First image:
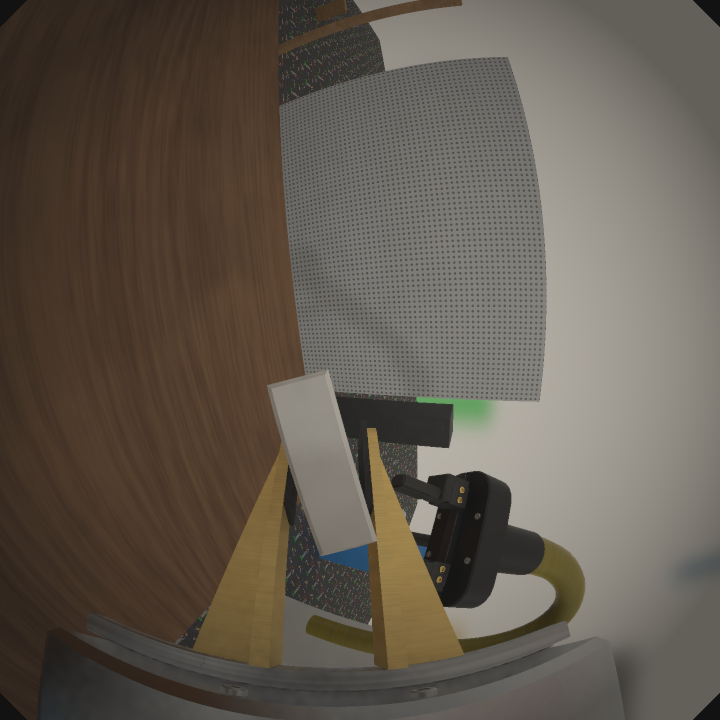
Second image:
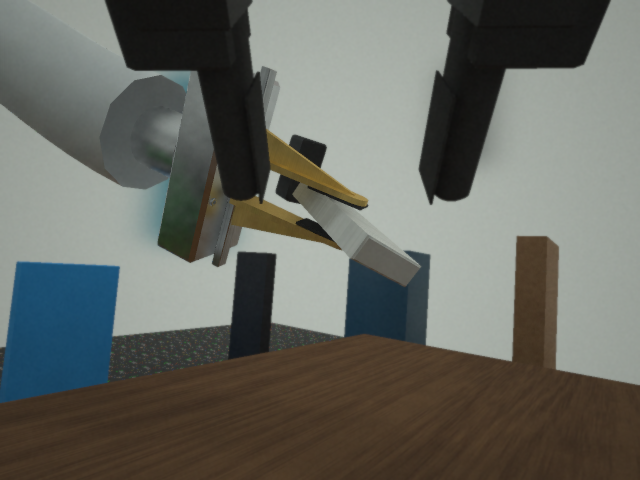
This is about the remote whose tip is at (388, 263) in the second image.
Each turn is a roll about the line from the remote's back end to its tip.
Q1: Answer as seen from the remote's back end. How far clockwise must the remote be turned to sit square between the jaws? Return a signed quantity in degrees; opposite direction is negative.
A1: +17.5
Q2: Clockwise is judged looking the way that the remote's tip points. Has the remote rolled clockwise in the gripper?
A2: No
